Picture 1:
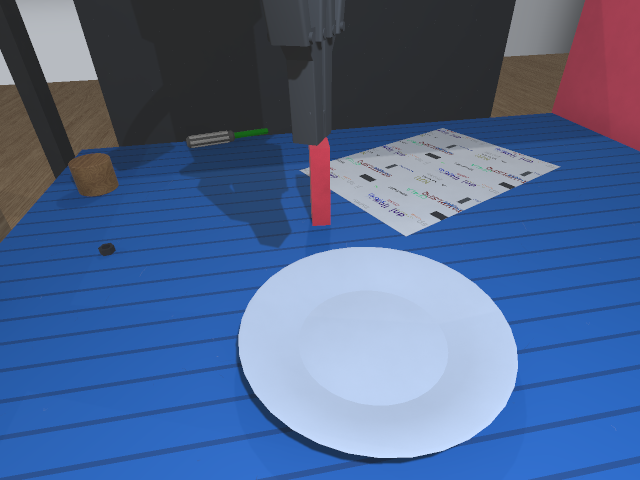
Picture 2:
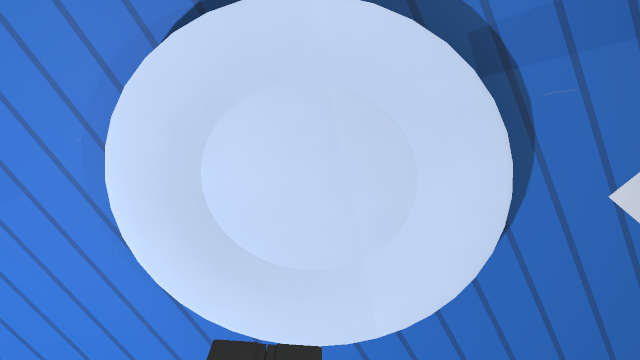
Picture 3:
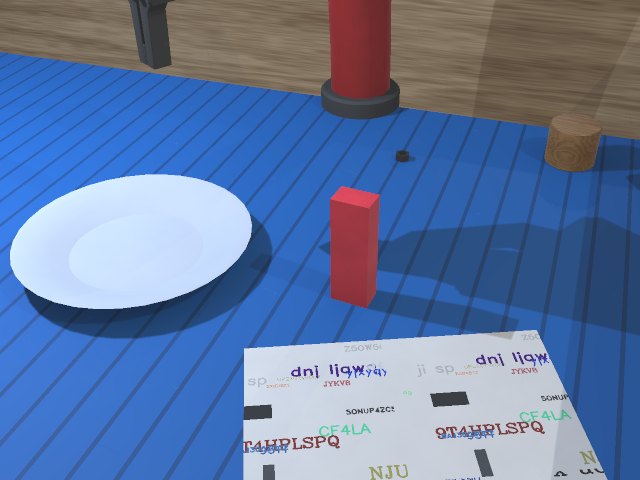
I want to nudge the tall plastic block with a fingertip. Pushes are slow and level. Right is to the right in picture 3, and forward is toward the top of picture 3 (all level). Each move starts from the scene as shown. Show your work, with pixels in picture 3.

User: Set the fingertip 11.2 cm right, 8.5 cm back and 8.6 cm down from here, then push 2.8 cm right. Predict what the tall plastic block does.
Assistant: Center of mass: (354, 248)
Path: (307, 220) to (345, 220)
The push is 6.9 cm up, and the edge of the base is 1.7 cm past the center of mass.
Tipping takes table friction over about 0.2, and most tables have more.
Answer: It starts to tip over.

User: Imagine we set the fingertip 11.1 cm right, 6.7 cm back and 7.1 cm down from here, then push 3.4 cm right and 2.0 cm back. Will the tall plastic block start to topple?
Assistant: Center of mass: (354, 248)
Path: (305, 188) to (352, 202)
The push is 8.4 cm up, and the edge of the base is 1.5 cm past the center of mass.
Tipping takes table friction over about 0.2, and most tables have more.
Answer: Yes
